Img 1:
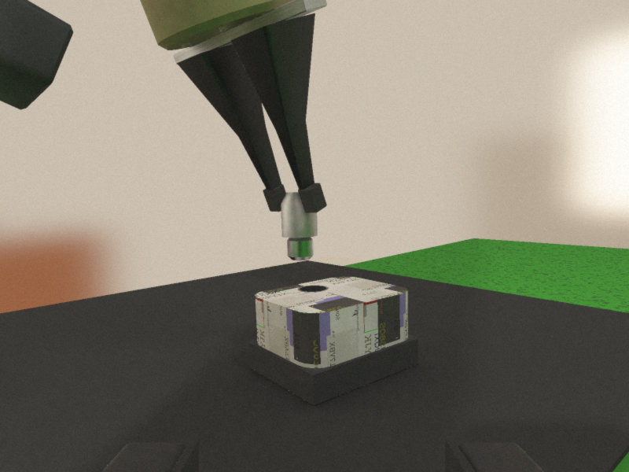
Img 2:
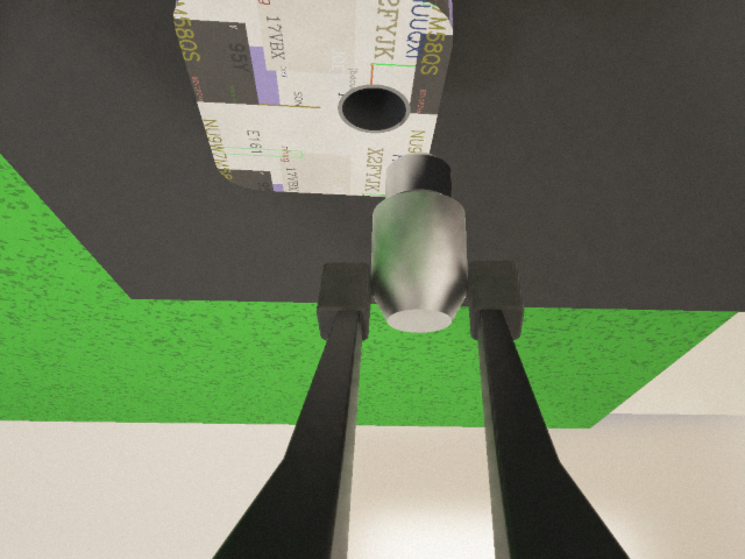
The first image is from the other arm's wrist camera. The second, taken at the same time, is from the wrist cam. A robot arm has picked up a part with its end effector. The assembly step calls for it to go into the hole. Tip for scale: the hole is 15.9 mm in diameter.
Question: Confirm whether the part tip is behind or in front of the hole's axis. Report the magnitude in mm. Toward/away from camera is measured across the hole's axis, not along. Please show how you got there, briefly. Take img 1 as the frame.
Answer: Img 1: tip at (300, 259), hole at (313, 288)
Img 2: tip at (418, 165), hole at (374, 110)
Let g be the gap along the axis, d the offset away from img 1's camera, and s the offset to the right in img 1
s ≈ -6.7 mm
In img 1 it looks 17.7 mm out along the axis: 0.97 g + 0.23 d = 17.7
In img 2 it looks 10.9 mm across the axis (right is positive): 0.79 d - 0.62 s = 10.9
Solving: g = 16.2 mm, d = 8.5 mm
Final answer: Behind, 8.5 mm
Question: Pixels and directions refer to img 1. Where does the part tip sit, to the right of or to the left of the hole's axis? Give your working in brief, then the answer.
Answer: Tip at (300, 259), hole at (313, 288)
Gap along the axis ≈ 16.2 mm
Pushed straight in, it lands at (301, 285)
Its miss has a component of 11.3 px to the left
Scale that way ≈ 1.69 px/mm
Offset = 11.3 / 1.69 = 6.7 mm
Final answer: Left
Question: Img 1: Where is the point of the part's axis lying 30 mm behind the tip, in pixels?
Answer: (298, 208)
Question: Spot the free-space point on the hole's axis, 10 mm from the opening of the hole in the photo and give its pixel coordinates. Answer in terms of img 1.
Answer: (312, 271)
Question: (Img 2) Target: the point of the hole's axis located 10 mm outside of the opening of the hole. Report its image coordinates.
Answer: (373, 142)
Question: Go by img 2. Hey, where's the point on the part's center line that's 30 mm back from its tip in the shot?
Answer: (419, 279)
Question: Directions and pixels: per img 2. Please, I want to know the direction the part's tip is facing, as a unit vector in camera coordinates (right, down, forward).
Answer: [0.02, -0.91, 0.41]
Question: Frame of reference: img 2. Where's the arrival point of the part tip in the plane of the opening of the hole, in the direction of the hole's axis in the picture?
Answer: (418, 111)
